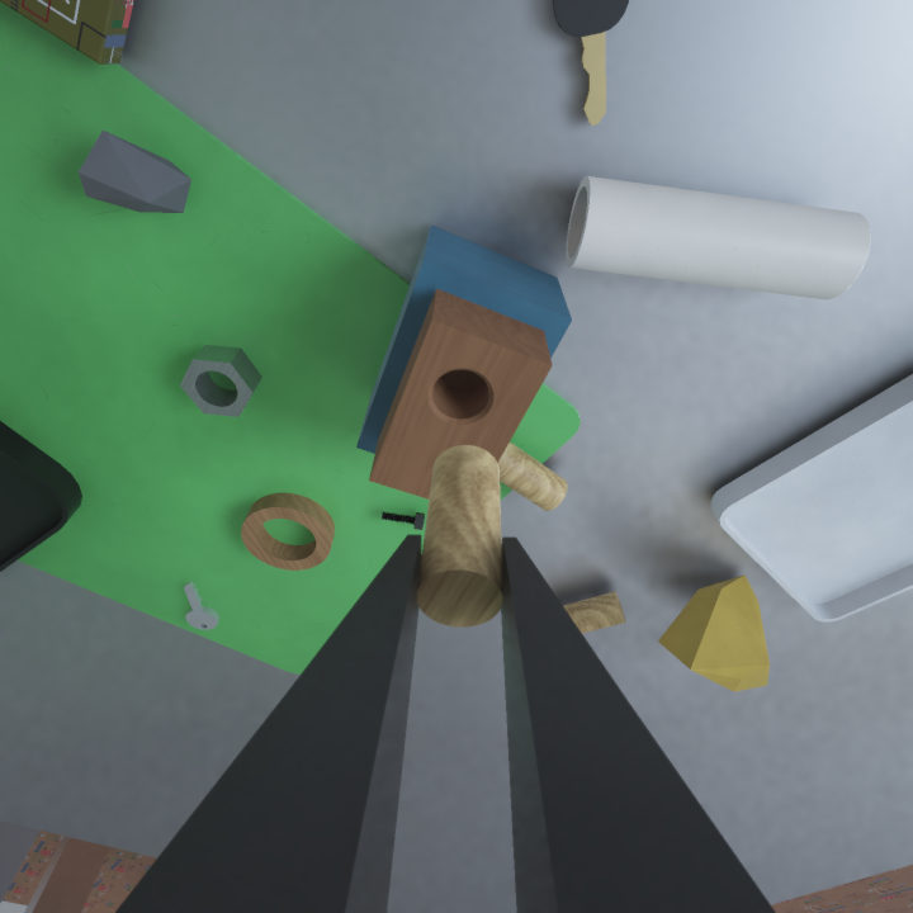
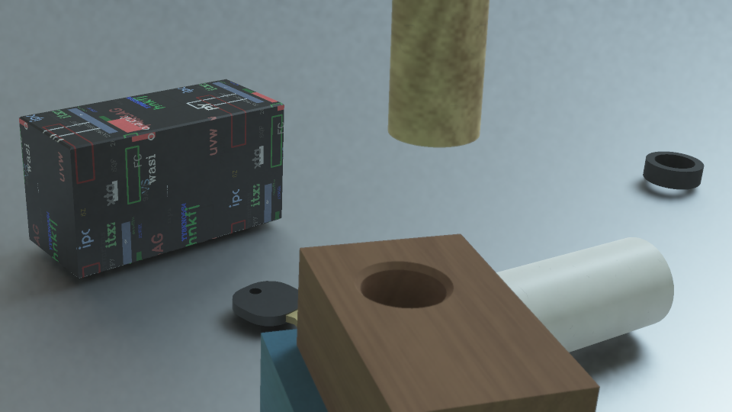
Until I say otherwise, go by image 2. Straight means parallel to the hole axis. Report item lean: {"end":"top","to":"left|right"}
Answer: {"end":"top","to":"left"}
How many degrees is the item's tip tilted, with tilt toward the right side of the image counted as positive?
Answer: 1.7°
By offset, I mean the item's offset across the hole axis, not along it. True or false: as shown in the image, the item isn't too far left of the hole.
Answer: True
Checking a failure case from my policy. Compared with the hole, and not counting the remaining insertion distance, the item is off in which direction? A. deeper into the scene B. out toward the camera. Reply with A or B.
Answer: B
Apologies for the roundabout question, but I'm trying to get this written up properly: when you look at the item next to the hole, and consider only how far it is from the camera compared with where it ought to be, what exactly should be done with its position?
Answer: Move it farther from the camera
